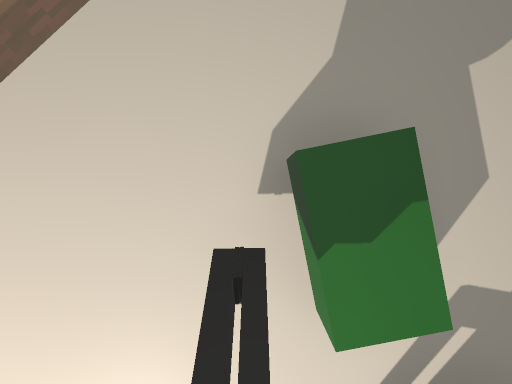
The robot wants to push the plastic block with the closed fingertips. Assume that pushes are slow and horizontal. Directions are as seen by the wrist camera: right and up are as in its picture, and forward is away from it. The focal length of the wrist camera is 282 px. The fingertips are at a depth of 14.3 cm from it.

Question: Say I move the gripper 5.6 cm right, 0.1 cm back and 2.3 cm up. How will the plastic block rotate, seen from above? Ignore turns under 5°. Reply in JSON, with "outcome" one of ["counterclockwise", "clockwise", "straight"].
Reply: {"outcome": "clockwise"}
